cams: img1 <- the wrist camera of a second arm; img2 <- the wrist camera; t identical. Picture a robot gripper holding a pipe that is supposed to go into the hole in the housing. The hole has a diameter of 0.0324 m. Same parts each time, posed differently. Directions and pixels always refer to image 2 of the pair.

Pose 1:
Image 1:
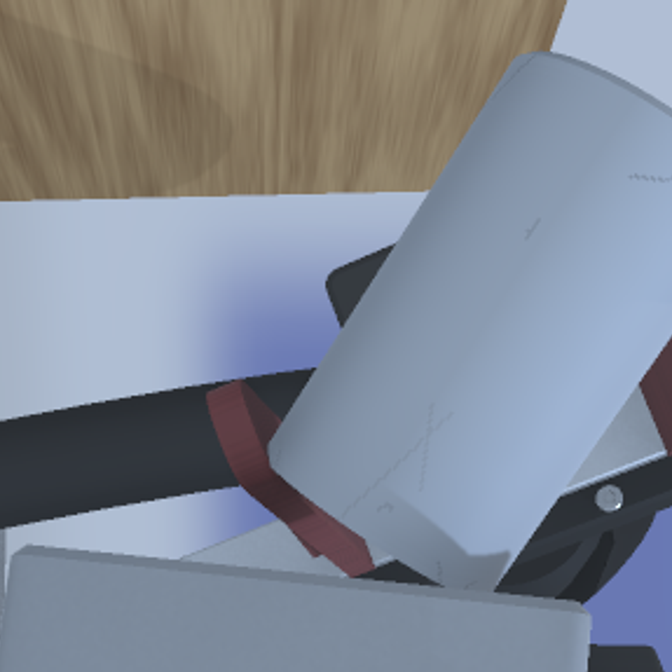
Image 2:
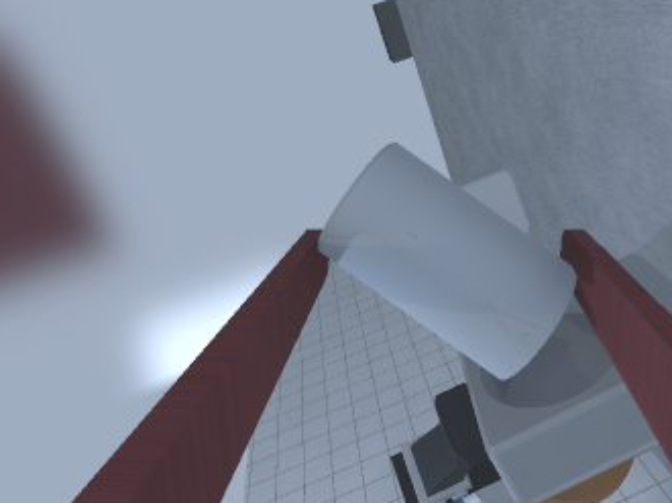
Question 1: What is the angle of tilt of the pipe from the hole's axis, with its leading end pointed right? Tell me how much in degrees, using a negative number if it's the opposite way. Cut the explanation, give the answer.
29
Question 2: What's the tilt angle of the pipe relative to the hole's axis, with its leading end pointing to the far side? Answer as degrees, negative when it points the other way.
-17
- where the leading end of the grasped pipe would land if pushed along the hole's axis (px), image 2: (551, 354)
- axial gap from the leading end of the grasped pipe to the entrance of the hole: 10.3 mm

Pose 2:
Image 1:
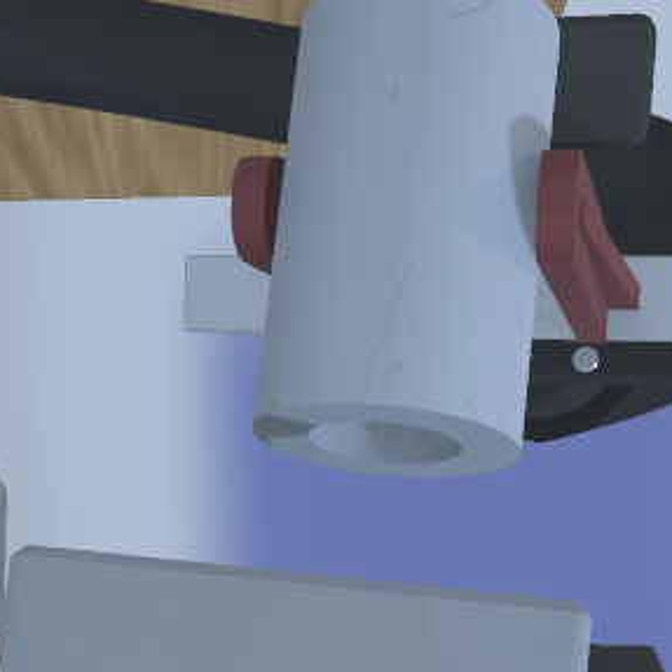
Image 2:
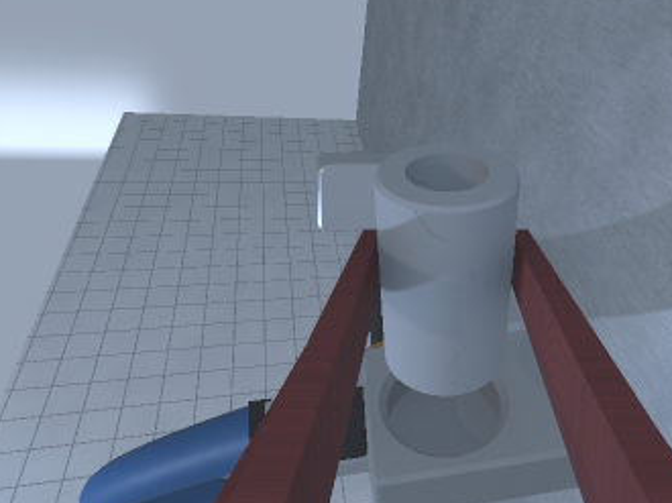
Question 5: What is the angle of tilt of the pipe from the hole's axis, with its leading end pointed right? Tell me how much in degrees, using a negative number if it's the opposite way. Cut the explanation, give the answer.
0
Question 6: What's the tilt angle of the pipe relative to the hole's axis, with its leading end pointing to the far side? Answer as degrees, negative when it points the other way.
0
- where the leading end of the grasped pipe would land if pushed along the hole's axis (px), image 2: (443, 398)
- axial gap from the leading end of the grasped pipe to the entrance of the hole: 19.6 mm

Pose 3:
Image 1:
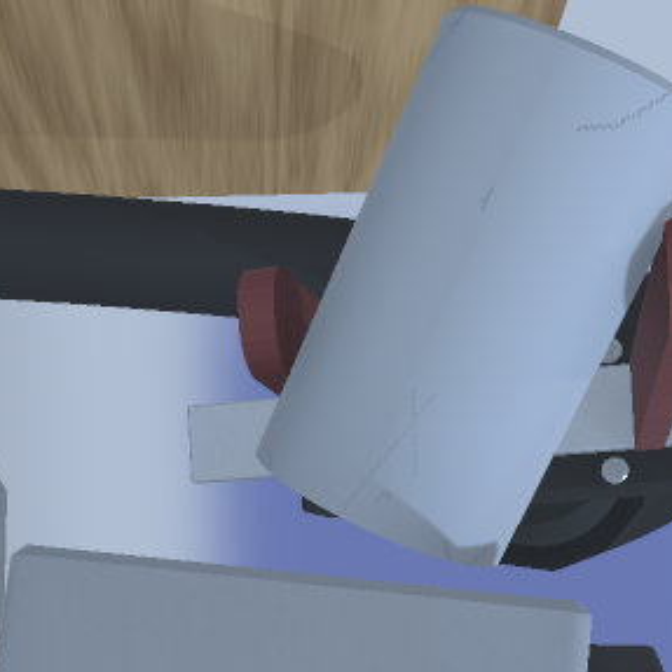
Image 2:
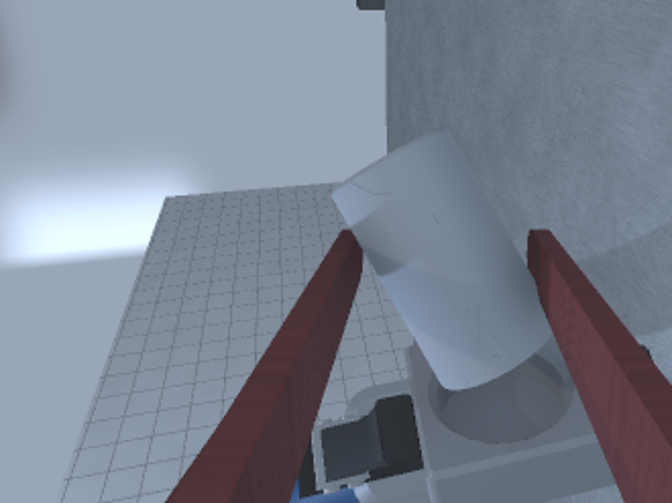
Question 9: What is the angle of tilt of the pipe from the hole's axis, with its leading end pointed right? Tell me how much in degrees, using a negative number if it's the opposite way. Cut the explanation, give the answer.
23
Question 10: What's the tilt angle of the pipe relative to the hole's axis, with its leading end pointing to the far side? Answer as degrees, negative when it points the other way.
-19
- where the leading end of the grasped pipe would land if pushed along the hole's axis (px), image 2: (502, 389)
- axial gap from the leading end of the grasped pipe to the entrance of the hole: 12.8 mm

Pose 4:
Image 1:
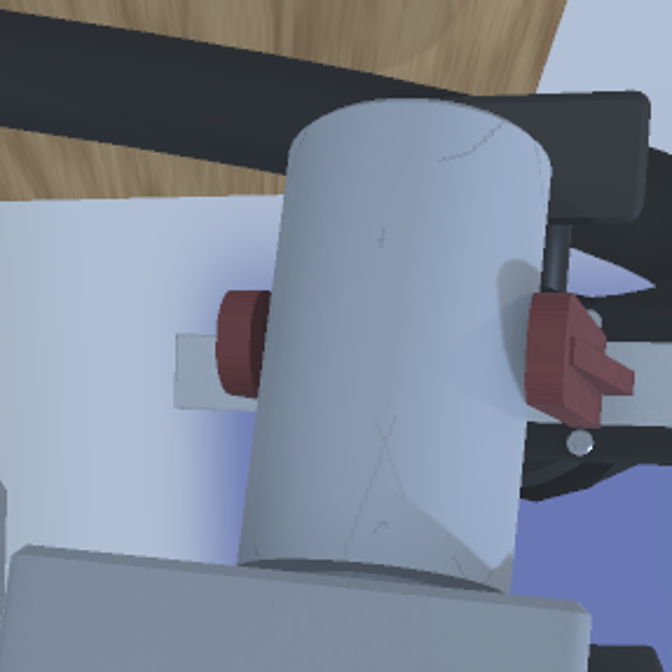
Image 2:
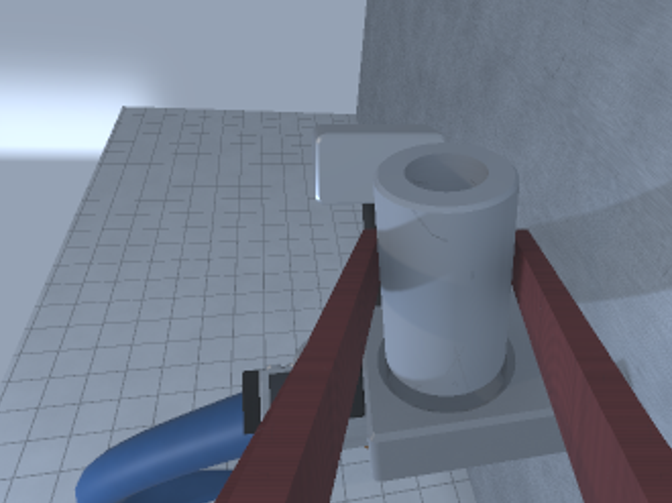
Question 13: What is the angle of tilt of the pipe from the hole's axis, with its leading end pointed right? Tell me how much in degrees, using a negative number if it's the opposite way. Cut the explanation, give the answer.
0
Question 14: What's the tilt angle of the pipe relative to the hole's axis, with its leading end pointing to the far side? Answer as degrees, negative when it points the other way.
0
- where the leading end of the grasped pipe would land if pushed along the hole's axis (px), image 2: (445, 354)
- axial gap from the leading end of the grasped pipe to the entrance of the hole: 2.7 mm

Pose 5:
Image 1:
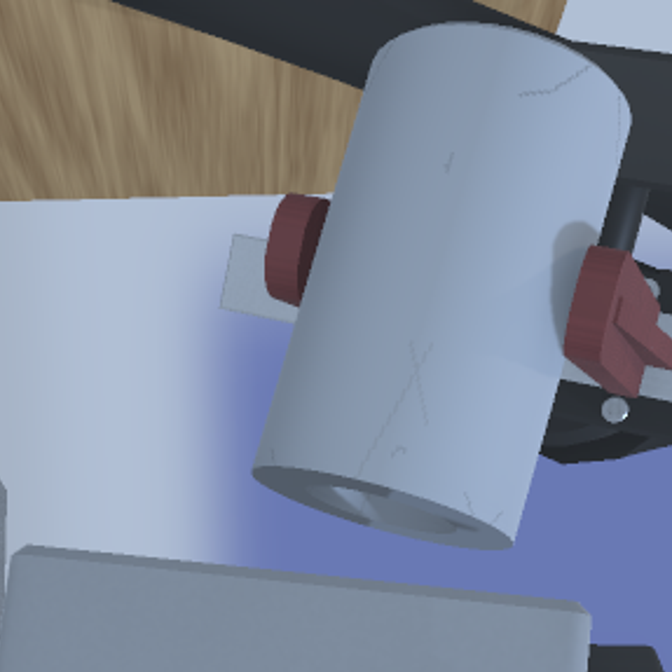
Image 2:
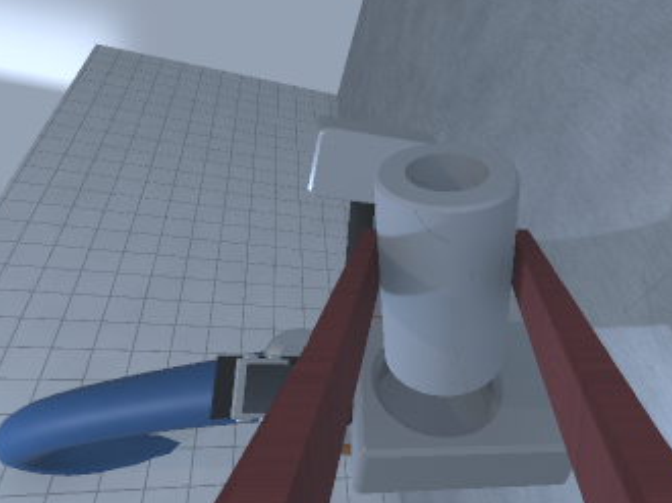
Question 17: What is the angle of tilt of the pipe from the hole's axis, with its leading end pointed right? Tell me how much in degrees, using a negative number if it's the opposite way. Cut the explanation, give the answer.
10
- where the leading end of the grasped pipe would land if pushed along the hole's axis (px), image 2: (436, 377)
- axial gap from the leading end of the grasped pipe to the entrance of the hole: 11.6 mm

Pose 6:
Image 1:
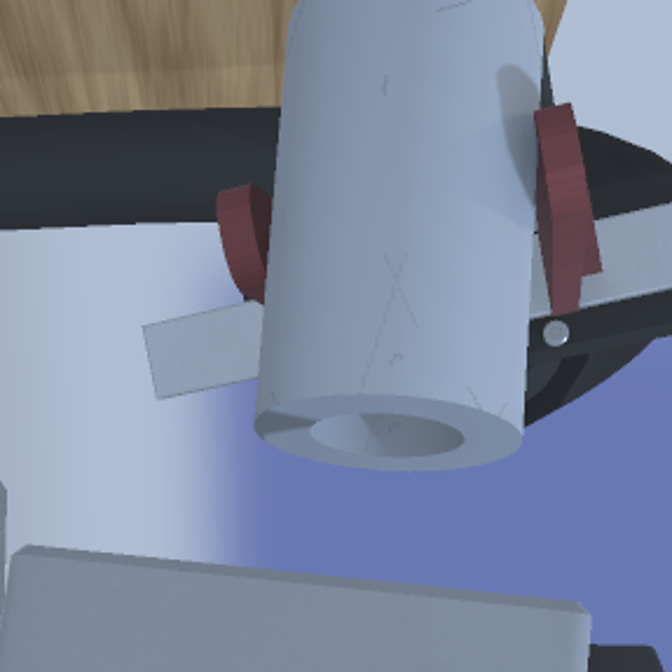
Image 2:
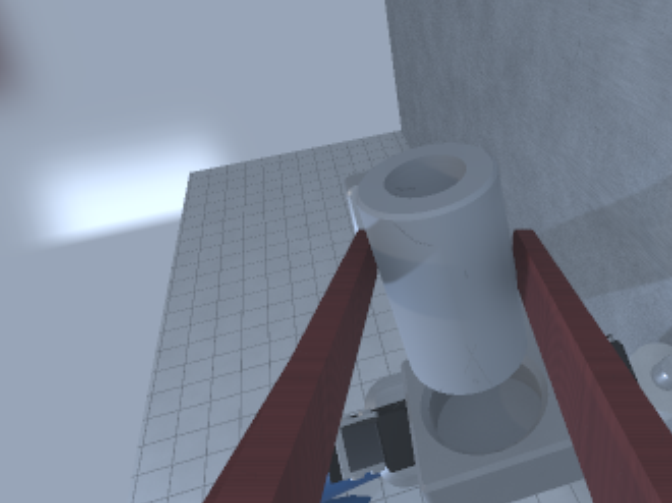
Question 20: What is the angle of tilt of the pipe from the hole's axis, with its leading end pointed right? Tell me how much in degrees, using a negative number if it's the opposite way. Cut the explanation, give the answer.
-2
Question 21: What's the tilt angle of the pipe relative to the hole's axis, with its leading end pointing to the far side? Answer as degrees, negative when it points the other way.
1
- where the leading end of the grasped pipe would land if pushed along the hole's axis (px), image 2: (482, 396)
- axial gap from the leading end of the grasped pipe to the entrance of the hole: 20.6 mm
